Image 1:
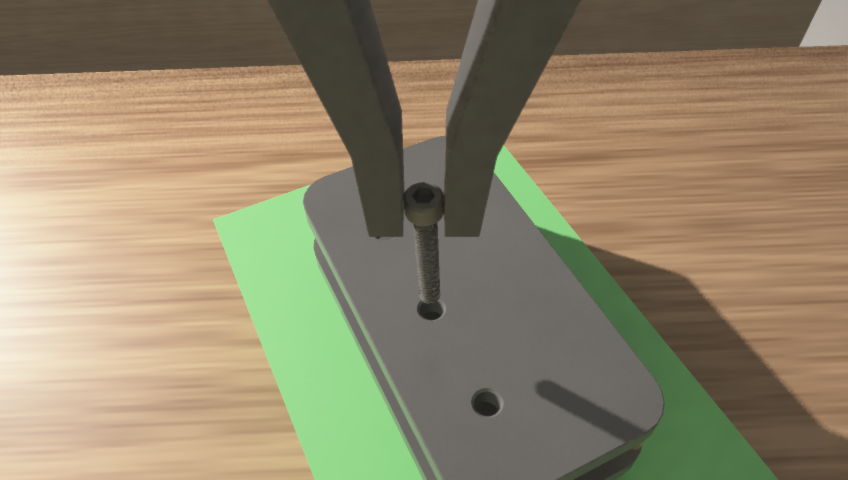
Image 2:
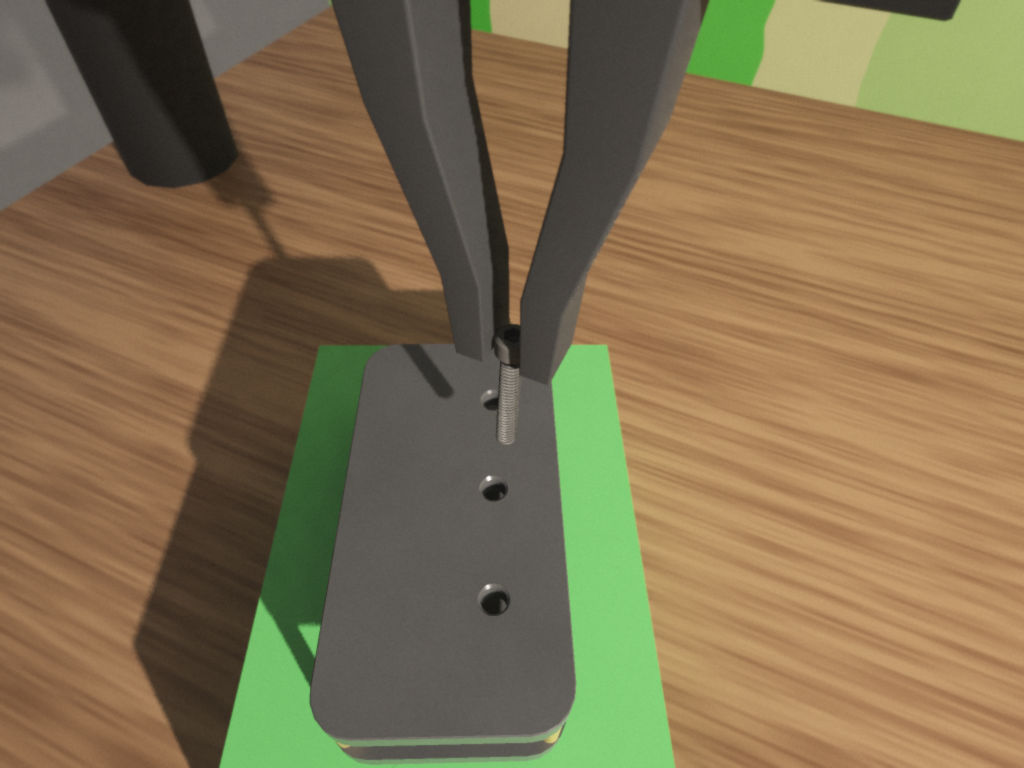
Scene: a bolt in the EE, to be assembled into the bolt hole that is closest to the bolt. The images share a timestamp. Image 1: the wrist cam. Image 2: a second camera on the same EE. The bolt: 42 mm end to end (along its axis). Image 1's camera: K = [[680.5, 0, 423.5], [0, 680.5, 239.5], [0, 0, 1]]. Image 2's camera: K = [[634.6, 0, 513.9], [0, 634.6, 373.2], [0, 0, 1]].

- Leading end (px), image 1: (429,295)
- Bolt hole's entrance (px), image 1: (431,308)
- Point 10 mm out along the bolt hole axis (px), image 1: (431,290)
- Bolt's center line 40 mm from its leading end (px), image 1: (423,201)
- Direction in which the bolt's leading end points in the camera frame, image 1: [0.04, 0.60, 0.80]
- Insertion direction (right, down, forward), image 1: [0.02, 0.62, 0.78]
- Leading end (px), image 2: (505,436)
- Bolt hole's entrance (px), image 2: (493,488)
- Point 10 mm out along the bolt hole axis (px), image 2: (493,471)
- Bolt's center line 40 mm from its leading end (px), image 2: (513,341)
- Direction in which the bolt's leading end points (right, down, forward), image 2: [-0.06, 0.66, 0.75]
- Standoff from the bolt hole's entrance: 18.4 mm
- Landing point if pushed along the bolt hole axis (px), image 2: (504,470)
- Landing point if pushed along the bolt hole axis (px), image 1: (430,329)
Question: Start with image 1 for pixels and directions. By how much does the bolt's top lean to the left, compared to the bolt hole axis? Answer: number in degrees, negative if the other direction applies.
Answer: 1
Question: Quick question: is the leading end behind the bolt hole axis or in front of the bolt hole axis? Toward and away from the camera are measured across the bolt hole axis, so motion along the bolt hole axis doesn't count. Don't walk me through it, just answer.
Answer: In front
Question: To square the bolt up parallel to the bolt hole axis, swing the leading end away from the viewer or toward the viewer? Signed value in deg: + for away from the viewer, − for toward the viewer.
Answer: -2
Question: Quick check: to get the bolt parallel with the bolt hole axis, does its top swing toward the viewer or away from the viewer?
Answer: Away
